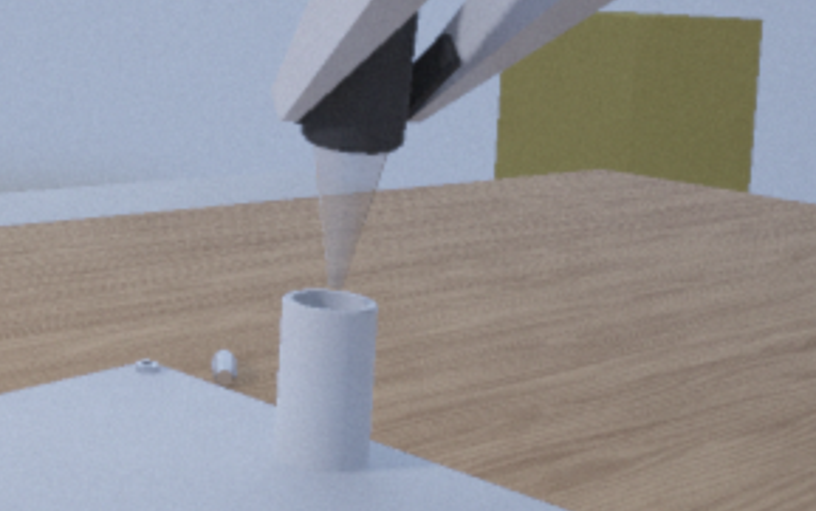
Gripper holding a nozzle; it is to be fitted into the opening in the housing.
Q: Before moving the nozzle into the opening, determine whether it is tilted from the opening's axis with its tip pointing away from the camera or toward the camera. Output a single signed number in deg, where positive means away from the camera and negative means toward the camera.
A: 6
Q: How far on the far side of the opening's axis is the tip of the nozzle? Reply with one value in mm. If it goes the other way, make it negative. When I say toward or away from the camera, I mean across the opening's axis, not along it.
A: -1.2
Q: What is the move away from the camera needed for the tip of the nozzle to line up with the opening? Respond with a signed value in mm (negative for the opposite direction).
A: 1.2
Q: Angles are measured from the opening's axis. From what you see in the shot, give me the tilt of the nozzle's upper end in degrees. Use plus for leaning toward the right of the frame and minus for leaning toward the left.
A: 3°
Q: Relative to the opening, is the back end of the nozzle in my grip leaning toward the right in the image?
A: Yes
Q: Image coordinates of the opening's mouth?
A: [330, 300]
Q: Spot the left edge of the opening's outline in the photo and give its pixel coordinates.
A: [291, 297]
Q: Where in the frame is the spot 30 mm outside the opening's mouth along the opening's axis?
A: [340, 115]
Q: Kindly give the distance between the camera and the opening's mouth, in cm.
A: 22.1 cm
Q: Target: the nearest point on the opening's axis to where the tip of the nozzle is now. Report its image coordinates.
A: [331, 284]
